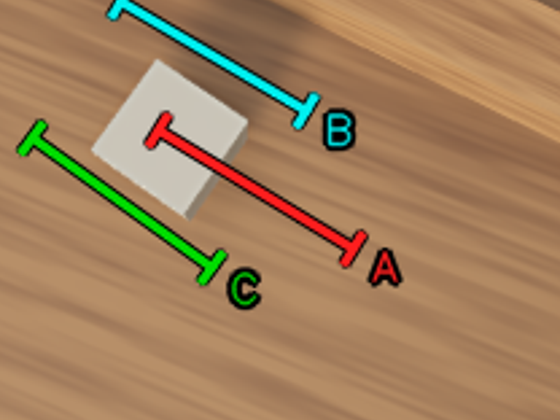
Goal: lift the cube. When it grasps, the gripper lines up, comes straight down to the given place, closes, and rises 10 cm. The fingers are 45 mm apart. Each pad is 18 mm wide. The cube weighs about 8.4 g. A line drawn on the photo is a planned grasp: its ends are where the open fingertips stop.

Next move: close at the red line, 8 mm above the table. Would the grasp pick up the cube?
No
